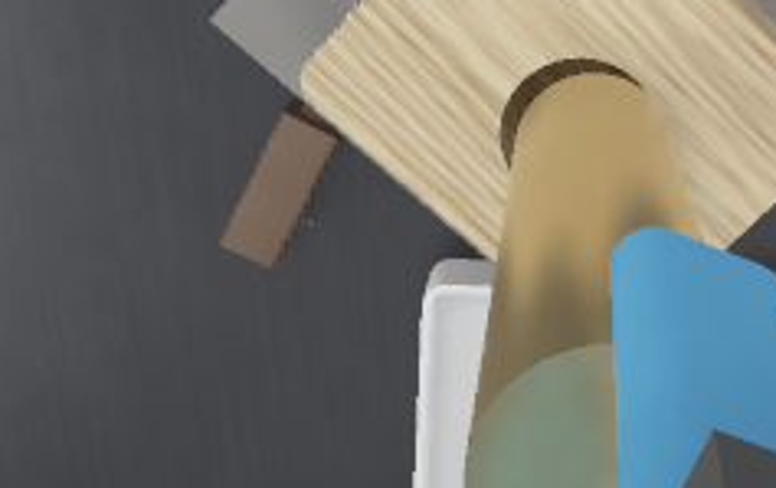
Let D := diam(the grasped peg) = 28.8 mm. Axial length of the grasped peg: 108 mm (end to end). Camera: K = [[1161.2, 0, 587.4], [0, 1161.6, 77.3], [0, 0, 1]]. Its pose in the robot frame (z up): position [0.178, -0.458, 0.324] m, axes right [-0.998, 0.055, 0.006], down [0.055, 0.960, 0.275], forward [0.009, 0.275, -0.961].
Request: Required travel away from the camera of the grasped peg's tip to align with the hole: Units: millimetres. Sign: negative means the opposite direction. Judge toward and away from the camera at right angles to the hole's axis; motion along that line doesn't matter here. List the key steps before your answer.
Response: Leading end at (593, 149), hole at (579, 135)
Gap along the axis ≈ 8.0 mm
Pushed straight in, it lands at (592, 135)
Its miss has a component of 0.6 px farther from the camera
Scale that way ≈ 4.99 px/mm
Offset = 0.6 / 4.99 = 0.1 mm
Final answer: -0.1

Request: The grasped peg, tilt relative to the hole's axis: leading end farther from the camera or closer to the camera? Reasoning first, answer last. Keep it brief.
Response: If it were straight, the grasped peg would be seen about 20° from end-on
It's seen about 17° from end-on
Its rear end leans 20 - 17 = 3° closer to the camera, so its leading end points farther from the camera
Final answer: Farther

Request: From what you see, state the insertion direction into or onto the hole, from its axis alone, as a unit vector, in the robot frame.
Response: [0.00, 0.00, -1.00]

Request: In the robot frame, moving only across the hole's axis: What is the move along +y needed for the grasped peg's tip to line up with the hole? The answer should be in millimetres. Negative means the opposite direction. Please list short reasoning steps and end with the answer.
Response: Move right ≈ -2.5 mm, along [-1.00, 0.04, 0.00]
Move farther from the camera ≈ -0.1 mm, along [0.04, 1.00, 0.00]
y: -2.5 × 0.04 + -0.1 × 1.0 = -0.2 mm
Final answer: -0.2

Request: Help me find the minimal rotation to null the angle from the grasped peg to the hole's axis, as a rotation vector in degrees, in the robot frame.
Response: [-3, 1, 0]

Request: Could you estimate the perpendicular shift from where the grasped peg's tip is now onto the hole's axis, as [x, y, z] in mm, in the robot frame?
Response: [2.5, -0.2, 0.0]

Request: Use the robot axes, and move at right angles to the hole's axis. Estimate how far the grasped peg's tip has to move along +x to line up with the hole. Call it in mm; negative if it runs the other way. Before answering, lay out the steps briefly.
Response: Move right ≈ -2.5 mm, along [-1.00, 0.04, 0.00]
Move farther from the camera ≈ -0.1 mm, along [0.04, 1.00, 0.00]
x: -2.5 × -1.0 + -0.1 × 0.04 = 2.5 mm
Final answer: +2.5

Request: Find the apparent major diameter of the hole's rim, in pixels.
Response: 159 px

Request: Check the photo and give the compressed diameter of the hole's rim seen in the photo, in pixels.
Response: 150 px

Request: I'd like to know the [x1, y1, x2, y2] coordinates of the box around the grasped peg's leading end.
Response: [515, 73, 671, 223]

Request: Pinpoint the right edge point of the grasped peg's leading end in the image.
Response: (671, 148)

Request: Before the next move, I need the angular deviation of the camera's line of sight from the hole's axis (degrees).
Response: 19°

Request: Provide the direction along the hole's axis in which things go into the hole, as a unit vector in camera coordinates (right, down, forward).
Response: [-0.01, -0.28, 0.96]
